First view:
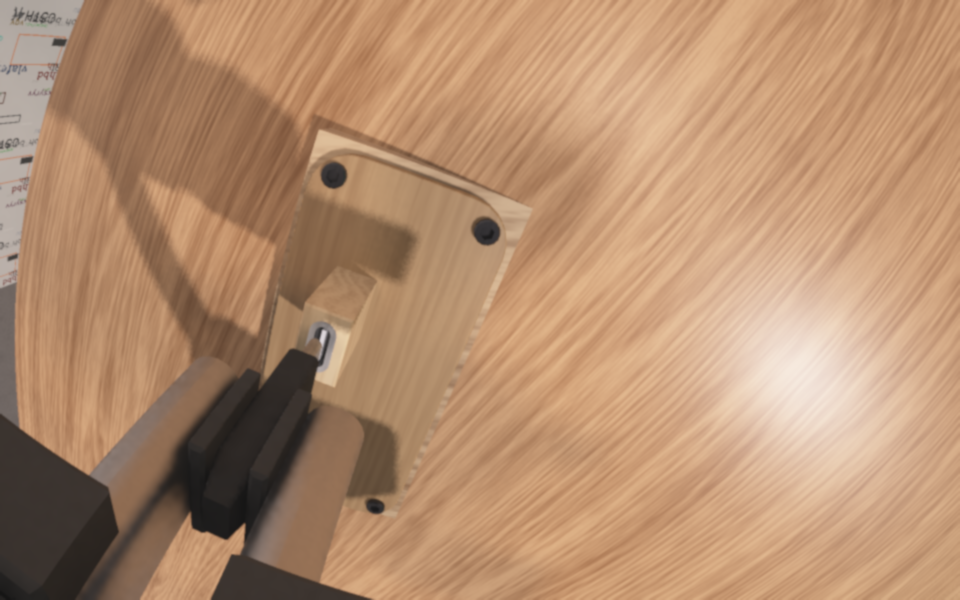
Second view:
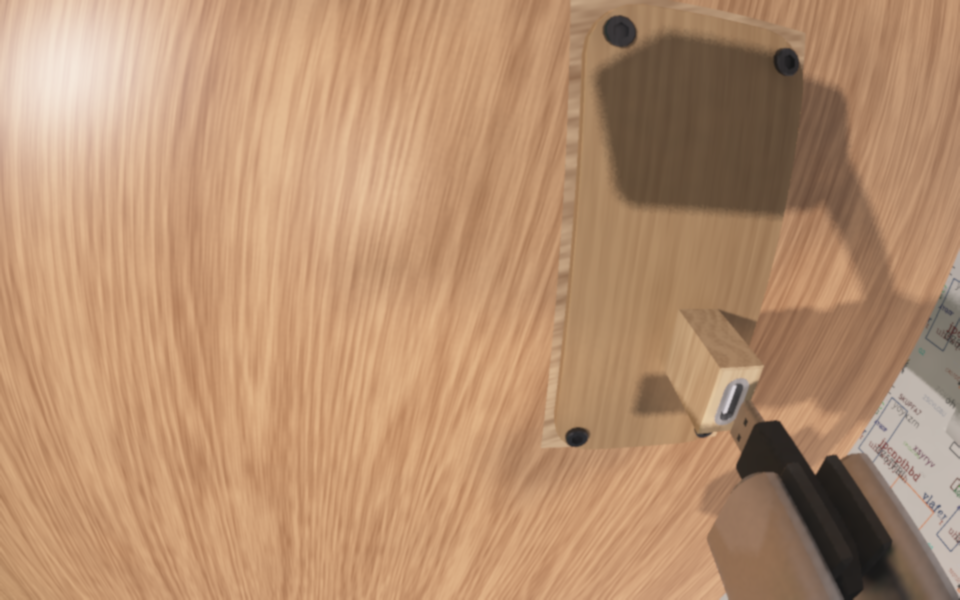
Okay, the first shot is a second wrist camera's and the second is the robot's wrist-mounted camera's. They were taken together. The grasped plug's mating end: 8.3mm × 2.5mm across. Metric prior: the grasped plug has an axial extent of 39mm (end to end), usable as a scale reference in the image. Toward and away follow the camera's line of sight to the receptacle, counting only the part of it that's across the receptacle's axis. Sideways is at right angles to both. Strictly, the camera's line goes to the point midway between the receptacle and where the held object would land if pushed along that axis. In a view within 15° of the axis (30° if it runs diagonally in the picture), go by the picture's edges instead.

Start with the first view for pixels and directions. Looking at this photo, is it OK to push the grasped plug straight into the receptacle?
Yes. It's lined up and straight, so push it straight in.

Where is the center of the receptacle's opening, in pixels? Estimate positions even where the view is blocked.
(319, 347)

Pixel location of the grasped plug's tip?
(312, 357)

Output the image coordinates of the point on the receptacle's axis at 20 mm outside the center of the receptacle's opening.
(280, 408)

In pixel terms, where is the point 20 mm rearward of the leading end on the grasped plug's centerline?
(270, 424)

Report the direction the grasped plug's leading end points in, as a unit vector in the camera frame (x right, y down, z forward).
[0.00, -0.37, 0.93]

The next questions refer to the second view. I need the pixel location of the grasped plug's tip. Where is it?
(740, 417)

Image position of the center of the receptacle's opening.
(731, 402)

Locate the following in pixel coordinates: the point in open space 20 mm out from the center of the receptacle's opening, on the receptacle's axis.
(779, 482)

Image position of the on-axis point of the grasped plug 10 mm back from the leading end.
(764, 456)

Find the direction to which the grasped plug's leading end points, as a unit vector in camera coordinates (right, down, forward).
[0.00, -0.46, 0.89]

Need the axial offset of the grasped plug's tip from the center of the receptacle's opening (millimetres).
4.1

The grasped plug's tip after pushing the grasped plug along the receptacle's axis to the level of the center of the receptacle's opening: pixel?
(731, 402)

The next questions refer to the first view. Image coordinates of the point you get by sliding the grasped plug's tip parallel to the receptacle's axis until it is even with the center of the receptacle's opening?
(319, 346)
